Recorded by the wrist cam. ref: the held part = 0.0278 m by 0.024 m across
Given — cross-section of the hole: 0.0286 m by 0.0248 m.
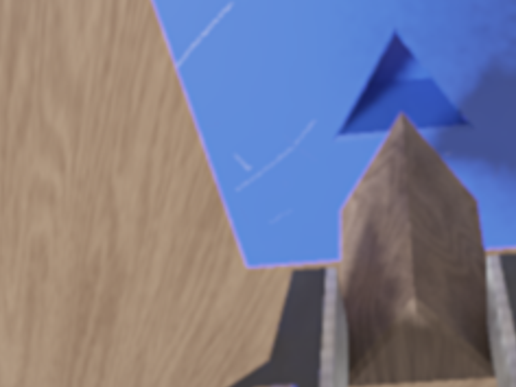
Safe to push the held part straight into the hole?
Yes. It's lined up and straight, so push it straight in.
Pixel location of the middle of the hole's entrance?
(401, 102)
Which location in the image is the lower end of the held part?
(406, 172)
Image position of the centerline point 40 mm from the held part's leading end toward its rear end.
(418, 348)
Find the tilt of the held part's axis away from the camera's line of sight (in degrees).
44°
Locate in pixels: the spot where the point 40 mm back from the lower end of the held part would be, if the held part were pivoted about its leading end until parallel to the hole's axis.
(419, 347)
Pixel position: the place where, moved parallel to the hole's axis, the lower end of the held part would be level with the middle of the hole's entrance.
(401, 102)
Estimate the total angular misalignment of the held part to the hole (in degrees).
0°
